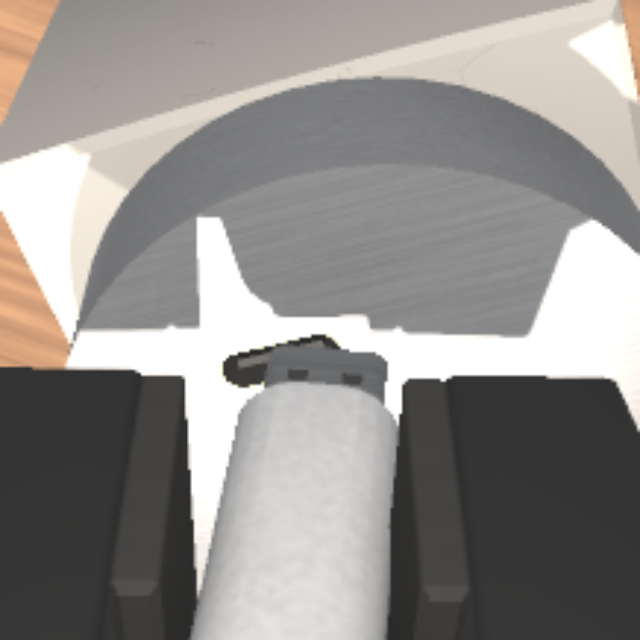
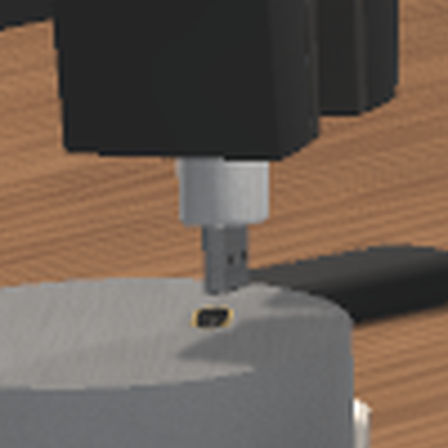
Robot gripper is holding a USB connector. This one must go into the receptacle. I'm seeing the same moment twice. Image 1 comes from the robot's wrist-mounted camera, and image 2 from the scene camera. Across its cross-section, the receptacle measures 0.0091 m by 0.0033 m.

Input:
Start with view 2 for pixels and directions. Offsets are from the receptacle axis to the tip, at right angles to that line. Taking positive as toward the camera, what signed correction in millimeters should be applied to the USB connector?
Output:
-4.3 mm
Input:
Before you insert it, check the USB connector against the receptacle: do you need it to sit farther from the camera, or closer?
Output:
Farther
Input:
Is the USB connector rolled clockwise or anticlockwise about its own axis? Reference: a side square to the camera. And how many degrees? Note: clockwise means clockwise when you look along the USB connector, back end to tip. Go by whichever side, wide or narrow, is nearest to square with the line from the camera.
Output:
21° clockwise
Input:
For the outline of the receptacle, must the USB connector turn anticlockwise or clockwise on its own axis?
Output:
anticlockwise
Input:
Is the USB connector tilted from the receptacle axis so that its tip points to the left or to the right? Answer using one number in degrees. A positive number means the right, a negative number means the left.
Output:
-1
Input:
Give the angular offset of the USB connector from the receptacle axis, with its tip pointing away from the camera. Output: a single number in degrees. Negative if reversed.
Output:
-6
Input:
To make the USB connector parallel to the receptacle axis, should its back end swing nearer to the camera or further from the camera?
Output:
nearer
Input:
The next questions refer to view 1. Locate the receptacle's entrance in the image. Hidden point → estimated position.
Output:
(280, 360)
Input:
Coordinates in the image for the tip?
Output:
(328, 360)
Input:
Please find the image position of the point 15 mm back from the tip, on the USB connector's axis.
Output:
(306, 516)
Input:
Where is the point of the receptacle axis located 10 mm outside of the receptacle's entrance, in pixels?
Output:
(277, 452)
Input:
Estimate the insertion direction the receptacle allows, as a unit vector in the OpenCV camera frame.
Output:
[0.03, -0.66, 0.75]
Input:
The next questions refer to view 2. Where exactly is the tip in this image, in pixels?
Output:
(226, 290)
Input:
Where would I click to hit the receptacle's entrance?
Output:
(212, 317)
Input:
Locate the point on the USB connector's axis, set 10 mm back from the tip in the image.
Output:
(223, 192)
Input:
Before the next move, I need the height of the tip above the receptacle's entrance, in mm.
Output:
3.7
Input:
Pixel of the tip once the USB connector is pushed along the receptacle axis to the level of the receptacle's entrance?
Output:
(228, 326)
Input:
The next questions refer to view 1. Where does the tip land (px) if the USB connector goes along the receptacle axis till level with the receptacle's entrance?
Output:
(328, 328)
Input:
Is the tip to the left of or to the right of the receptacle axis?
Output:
right
